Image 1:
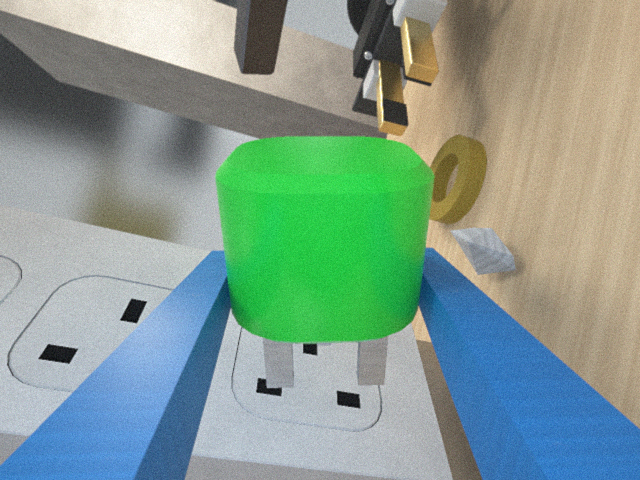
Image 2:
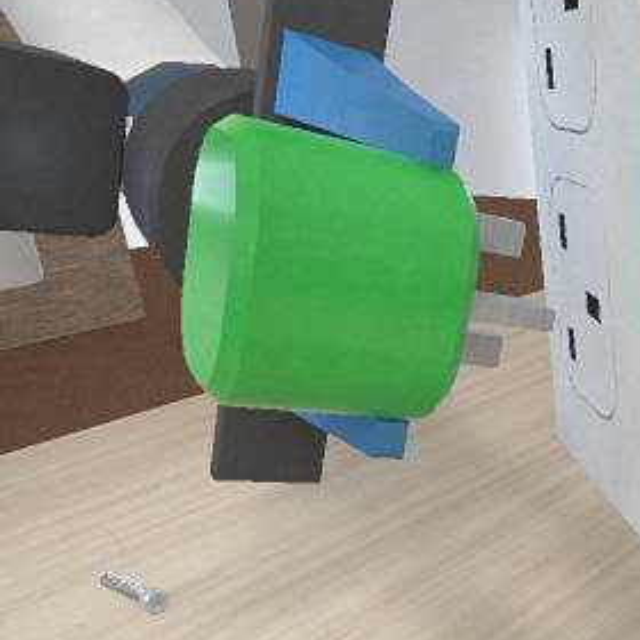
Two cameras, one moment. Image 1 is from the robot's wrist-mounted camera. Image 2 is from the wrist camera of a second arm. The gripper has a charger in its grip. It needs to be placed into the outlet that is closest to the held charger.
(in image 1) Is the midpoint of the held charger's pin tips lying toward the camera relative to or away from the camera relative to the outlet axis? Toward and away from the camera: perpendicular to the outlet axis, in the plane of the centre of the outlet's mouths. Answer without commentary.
Toward

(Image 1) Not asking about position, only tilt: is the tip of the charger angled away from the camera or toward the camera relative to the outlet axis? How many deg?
Toward, 4 degrees

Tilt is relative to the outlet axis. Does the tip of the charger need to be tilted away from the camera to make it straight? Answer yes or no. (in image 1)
yes

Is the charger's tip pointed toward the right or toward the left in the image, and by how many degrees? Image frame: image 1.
Toward the right, 20°

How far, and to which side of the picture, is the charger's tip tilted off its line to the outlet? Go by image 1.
20° to the right

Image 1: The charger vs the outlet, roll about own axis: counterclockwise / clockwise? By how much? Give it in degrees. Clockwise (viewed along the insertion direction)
Clockwise, 1 degree
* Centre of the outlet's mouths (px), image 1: (310, 363)
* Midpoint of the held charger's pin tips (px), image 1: (324, 355)
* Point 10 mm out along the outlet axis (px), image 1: (320, 341)
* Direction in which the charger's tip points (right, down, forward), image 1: [0.00, 0.90, 0.43]
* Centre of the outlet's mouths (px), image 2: (581, 298)
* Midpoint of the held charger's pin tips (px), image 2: (529, 307)
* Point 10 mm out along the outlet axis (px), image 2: (528, 304)
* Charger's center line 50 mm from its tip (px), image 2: (237, 261)
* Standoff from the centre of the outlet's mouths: 9.1 mm
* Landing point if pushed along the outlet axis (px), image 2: (576, 301)
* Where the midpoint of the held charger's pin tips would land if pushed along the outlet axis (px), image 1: (314, 375)

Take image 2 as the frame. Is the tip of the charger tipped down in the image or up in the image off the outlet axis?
Down

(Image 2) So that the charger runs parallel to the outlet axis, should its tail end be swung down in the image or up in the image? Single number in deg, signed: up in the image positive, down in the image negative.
-14

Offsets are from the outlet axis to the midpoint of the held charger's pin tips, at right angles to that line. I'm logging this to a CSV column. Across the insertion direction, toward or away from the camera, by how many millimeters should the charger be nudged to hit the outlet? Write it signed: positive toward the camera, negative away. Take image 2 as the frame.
3.9

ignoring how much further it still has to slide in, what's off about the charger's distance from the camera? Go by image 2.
it's too far

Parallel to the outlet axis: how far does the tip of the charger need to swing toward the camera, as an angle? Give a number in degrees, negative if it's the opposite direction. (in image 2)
15

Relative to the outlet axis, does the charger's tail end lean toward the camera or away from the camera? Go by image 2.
Toward
